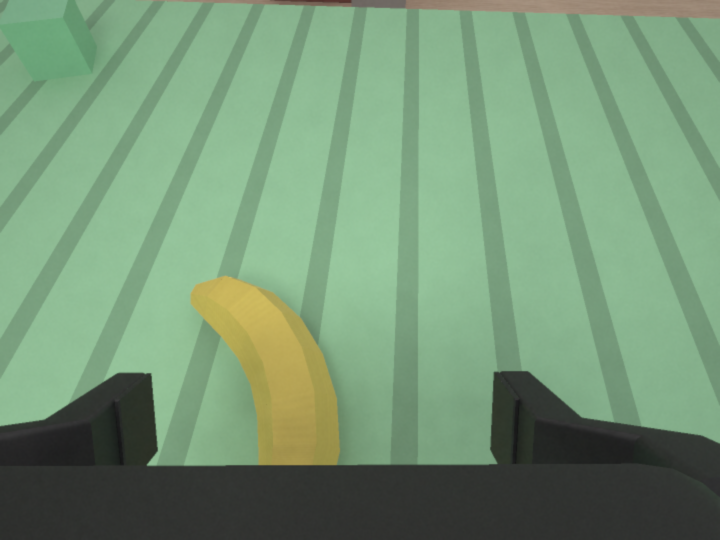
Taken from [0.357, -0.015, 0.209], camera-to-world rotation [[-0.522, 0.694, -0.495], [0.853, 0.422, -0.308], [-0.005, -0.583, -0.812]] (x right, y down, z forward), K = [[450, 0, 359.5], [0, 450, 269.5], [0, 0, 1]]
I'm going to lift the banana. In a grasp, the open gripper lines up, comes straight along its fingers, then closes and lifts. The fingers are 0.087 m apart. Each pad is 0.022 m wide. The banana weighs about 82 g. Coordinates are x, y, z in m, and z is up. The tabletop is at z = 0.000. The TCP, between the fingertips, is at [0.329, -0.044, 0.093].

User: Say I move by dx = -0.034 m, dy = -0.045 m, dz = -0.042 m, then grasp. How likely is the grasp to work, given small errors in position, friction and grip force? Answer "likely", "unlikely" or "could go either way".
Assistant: unlikely
